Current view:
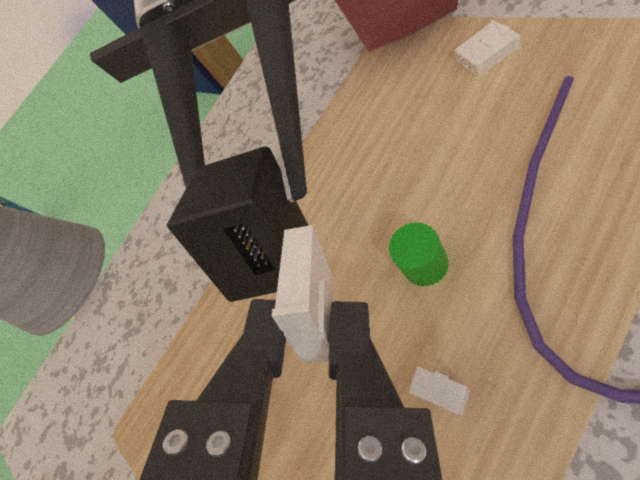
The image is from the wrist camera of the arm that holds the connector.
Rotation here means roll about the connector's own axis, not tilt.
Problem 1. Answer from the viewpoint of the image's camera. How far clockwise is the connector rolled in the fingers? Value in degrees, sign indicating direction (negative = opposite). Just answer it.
-14
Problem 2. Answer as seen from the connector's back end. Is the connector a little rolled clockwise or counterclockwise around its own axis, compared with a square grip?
Counterclockwise
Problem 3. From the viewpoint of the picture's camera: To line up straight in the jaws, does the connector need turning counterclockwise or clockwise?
Clockwise
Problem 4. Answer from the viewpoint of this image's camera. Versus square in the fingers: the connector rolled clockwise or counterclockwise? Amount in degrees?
Counterclockwise, 14°
